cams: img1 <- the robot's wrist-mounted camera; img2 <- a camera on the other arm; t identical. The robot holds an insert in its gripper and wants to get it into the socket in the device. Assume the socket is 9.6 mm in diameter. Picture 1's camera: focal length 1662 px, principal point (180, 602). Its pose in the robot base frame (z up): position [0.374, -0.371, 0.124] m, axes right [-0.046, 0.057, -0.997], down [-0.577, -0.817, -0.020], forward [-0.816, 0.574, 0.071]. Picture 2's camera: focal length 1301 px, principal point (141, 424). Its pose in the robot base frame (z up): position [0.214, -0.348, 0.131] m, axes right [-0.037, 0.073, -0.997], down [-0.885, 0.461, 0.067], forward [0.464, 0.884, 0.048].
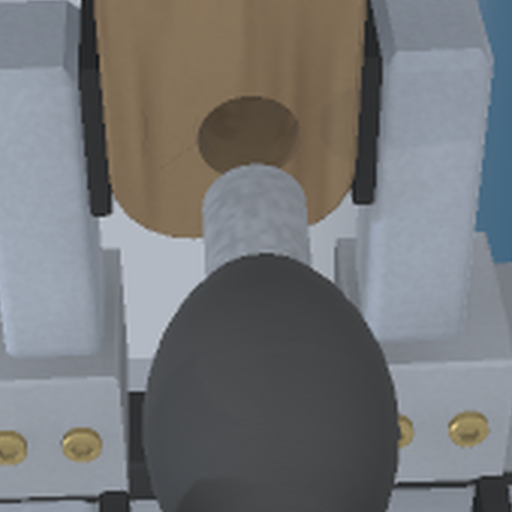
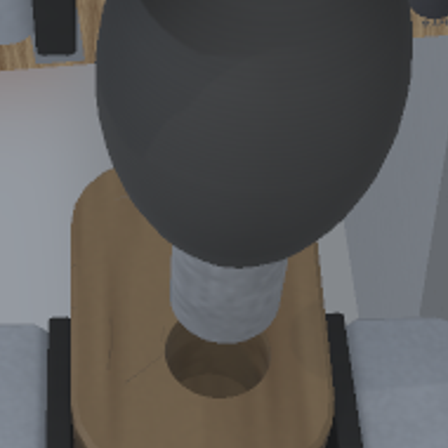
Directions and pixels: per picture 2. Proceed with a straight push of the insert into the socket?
Yes. It's lined up and straight, so guide it straight in.

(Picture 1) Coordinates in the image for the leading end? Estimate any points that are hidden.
(253, 203)

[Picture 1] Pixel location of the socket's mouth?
(249, 138)

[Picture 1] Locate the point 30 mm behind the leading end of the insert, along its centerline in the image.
(273, 460)

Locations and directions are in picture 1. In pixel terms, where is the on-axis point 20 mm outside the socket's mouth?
(260, 291)

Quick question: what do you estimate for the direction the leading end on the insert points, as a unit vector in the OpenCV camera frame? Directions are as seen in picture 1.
[-0.03, -0.82, 0.58]

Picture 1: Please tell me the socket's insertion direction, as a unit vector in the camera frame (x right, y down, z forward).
[-0.03, -0.82, 0.58]

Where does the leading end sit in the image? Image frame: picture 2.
(224, 298)

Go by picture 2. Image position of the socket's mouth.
(218, 351)

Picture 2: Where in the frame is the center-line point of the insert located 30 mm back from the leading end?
(255, 38)

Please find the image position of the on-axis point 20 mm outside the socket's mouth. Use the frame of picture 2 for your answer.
(234, 216)

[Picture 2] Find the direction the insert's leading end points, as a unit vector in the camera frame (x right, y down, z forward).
[-0.01, 0.46, 0.89]

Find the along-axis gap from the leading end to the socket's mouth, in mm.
9 mm

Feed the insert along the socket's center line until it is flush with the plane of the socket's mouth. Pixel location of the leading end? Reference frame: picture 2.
(218, 352)

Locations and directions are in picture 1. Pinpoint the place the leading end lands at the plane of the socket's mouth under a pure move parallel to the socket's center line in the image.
(249, 139)
